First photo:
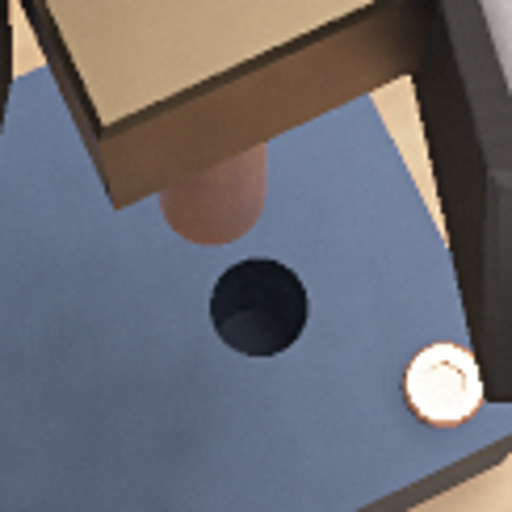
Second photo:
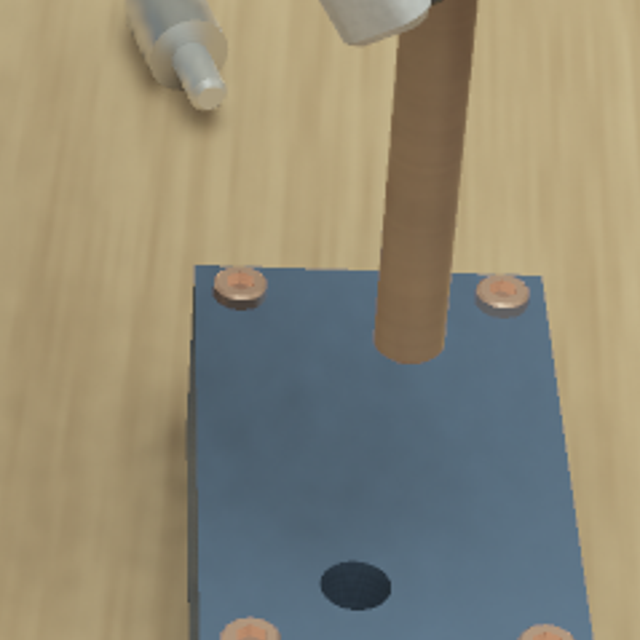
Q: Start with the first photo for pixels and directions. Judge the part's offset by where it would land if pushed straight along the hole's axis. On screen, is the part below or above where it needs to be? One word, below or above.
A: above

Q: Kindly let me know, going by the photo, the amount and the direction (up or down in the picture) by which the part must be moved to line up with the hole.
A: Down, 1.8 mm

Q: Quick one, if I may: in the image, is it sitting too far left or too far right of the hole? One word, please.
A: left

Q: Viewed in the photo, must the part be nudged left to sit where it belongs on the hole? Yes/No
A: No
